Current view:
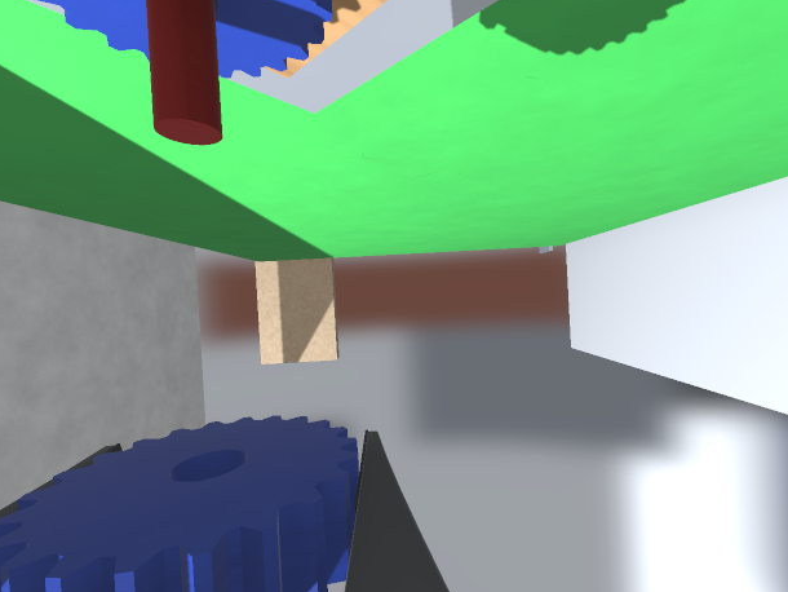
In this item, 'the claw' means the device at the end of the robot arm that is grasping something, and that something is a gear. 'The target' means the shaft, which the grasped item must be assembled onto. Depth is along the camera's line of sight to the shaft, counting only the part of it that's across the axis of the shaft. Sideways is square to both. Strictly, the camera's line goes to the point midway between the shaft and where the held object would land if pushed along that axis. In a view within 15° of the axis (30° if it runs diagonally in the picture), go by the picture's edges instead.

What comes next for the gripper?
It's lined up and straight, so slide it straight on.
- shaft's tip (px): [189, 133]
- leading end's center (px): [209, 464]
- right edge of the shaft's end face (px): [222, 137]
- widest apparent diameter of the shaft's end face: 70 px
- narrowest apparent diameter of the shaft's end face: 24 px
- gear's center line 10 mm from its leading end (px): [212, 515]
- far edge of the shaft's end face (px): [190, 144]
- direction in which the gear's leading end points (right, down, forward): [-0.05, -1.00, -0.01]
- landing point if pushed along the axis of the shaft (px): [189, 133]
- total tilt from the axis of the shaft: 0 degrees
